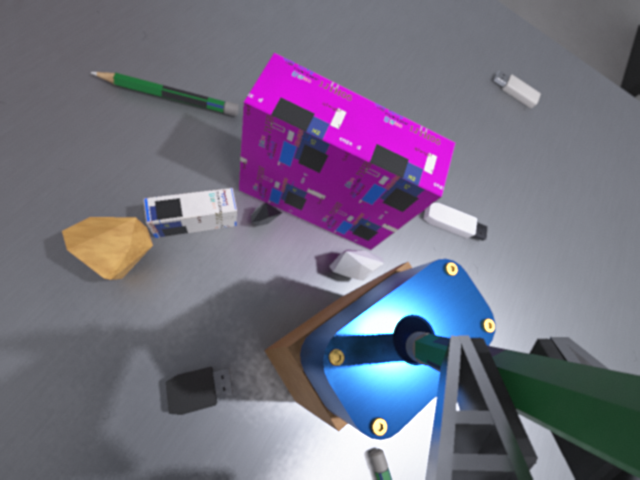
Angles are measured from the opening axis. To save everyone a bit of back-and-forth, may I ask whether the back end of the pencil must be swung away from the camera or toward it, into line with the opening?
Away
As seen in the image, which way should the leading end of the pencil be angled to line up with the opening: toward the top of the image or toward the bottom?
bottom
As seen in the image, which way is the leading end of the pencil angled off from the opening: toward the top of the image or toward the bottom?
top
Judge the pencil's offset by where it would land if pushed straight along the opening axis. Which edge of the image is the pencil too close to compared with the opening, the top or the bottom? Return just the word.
bottom
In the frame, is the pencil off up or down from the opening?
down
